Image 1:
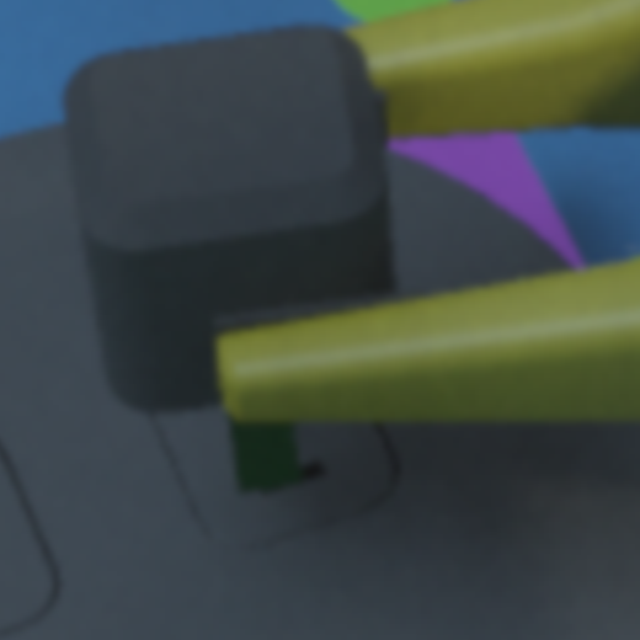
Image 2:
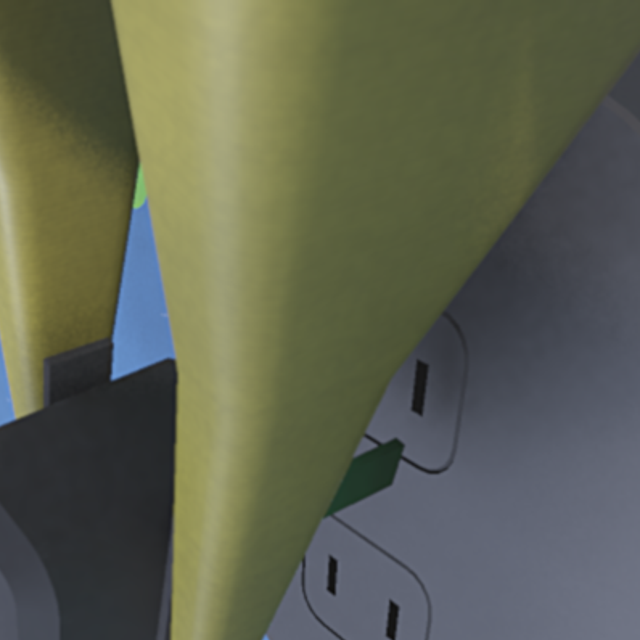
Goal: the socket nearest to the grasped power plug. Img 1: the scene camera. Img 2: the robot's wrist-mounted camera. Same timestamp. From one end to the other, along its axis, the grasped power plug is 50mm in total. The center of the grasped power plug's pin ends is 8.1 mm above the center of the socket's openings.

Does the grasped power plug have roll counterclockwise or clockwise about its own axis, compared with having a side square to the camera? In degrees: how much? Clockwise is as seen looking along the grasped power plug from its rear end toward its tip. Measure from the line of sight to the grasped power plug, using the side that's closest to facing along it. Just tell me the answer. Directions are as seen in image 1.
Counterclockwise, 2°
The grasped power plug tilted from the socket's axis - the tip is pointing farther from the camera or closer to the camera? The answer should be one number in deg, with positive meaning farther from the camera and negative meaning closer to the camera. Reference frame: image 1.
1
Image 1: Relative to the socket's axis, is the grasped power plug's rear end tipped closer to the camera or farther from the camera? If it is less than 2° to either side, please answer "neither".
neither
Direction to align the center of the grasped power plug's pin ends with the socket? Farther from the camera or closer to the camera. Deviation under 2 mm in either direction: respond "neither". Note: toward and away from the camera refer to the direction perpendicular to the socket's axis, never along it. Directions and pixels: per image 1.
Farther
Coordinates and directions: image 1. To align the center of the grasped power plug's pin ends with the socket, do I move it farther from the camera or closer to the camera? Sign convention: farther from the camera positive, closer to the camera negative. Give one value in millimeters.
6
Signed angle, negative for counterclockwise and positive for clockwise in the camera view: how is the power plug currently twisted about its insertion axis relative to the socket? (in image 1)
13°
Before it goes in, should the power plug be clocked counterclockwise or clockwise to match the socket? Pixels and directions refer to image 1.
counterclockwise
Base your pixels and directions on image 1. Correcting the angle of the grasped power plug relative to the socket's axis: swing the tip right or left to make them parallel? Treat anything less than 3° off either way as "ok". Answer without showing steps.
ok
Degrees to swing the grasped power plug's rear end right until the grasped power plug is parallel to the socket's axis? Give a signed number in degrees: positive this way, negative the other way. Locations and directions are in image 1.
1
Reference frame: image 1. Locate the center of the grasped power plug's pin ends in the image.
(260, 432)
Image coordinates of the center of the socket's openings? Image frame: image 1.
(269, 429)
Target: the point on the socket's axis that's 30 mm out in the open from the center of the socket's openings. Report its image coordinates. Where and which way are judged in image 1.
(253, 245)
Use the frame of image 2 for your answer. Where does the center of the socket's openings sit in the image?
(382, 368)
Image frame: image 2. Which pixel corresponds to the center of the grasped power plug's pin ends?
(360, 427)
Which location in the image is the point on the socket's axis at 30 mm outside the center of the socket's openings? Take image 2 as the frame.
(175, 451)
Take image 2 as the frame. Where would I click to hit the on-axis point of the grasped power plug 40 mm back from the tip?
(66, 563)
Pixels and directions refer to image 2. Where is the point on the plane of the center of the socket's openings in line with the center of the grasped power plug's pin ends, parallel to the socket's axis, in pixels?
(413, 405)
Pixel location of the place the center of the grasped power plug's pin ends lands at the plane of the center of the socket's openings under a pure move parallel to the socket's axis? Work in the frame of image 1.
(265, 479)
